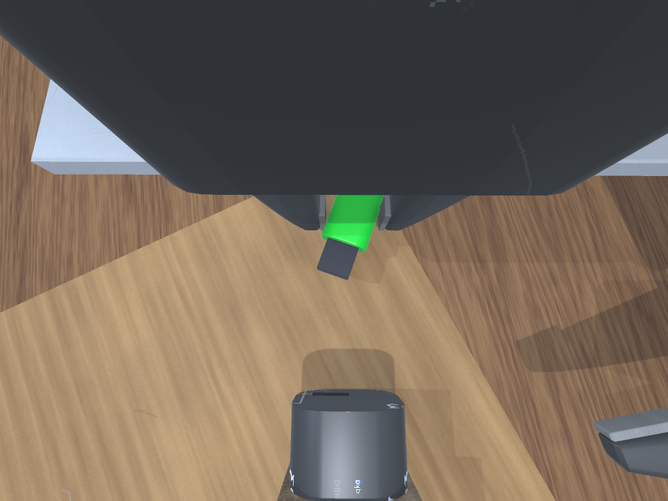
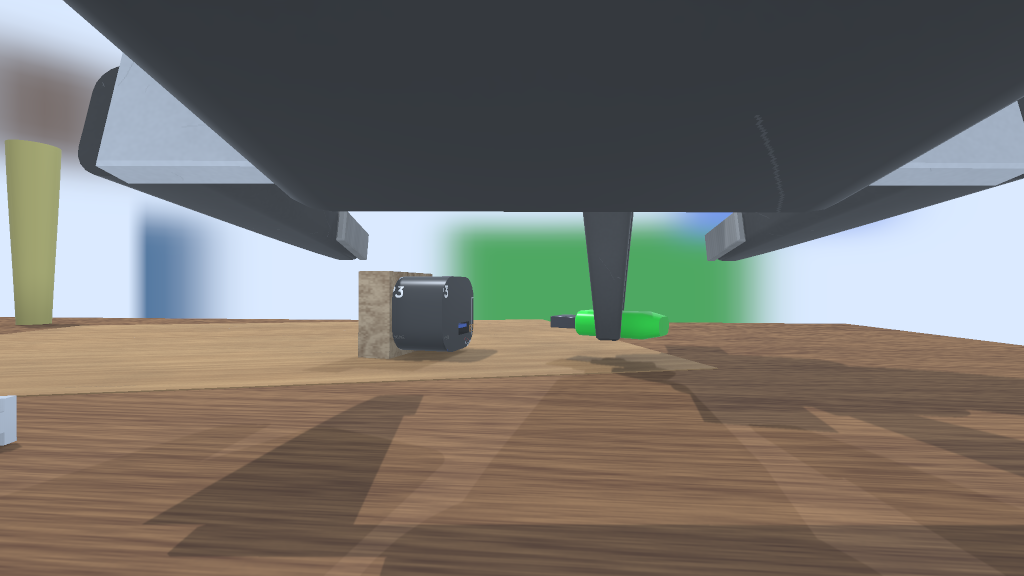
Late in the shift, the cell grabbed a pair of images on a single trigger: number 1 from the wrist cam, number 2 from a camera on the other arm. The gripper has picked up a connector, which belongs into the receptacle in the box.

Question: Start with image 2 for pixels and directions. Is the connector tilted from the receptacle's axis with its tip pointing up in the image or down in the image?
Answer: Up
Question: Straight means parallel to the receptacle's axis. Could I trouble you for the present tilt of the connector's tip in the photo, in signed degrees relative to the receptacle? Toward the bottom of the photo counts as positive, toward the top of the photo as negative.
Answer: -2°
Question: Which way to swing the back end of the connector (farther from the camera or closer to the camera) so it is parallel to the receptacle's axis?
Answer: Farther
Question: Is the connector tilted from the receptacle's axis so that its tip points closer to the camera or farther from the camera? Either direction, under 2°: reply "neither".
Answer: Farther
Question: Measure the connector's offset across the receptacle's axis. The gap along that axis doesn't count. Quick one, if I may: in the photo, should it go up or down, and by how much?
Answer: Down, 4.1 mm
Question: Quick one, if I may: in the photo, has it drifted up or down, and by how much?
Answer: Up, 4.1 mm
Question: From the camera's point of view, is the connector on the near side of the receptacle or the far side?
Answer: The near side.
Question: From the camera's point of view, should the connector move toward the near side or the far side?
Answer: Toward the far side.
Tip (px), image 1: [332, 274]
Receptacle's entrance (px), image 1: [330, 394]
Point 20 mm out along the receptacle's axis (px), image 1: [331, 334]
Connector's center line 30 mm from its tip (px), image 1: [358, 201]
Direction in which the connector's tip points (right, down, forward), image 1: [-0.33, 0.92, -0.21]
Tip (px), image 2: [557, 320]
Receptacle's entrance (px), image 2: [464, 327]
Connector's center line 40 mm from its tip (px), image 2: [655, 325]
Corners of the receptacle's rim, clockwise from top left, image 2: [458, 323], [469, 321], [469, 332], [458, 335]
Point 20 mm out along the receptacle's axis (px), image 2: [507, 329]
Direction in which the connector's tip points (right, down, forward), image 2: [-0.82, 0.00, 0.57]
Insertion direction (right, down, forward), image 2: [-0.96, 0.00, 0.27]
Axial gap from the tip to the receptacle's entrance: 41.3 mm
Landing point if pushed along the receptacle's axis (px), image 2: [463, 318]
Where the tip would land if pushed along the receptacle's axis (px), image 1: [331, 396]
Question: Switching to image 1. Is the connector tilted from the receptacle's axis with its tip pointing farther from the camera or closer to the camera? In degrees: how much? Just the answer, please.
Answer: 0°
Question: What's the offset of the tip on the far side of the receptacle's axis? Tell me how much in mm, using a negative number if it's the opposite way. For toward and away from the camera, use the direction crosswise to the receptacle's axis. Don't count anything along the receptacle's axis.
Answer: -4.1
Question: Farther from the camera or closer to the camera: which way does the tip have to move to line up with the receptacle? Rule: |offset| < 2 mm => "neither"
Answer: Farther
